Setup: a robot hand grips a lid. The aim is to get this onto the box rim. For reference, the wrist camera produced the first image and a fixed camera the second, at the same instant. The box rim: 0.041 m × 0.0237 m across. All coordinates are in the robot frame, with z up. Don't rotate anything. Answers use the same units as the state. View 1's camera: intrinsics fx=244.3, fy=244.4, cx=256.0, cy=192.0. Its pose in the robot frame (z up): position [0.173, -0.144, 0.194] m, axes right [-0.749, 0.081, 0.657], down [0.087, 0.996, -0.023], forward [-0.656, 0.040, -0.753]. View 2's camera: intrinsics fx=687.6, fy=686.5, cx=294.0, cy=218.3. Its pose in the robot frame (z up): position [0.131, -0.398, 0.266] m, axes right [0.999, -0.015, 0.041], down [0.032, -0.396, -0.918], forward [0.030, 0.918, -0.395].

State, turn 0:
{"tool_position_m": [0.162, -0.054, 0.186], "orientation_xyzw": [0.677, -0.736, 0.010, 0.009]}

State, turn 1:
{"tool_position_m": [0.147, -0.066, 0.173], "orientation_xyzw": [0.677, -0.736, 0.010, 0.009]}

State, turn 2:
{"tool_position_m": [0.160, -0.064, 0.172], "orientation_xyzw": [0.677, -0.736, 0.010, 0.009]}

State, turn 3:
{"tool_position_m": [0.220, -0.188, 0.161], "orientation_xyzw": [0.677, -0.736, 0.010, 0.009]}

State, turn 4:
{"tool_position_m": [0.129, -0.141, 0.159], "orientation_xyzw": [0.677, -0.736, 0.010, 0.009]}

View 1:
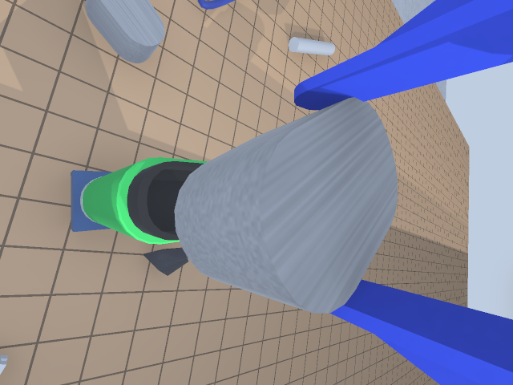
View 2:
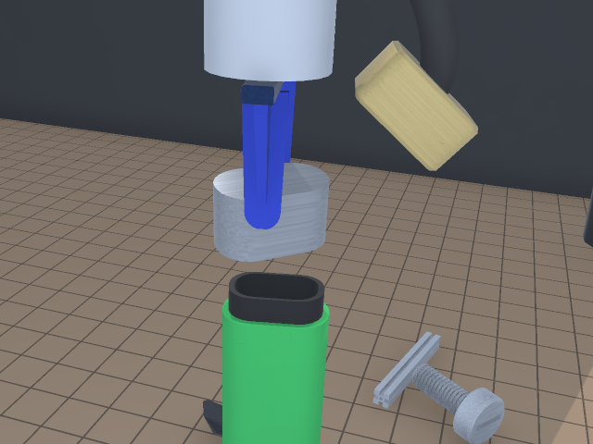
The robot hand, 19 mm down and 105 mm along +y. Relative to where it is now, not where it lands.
[0.000, 0.105, -0.019]
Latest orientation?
[0.677, -0.736, 0.010, 0.009]
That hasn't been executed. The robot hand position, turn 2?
[0.160, -0.064, 0.172]
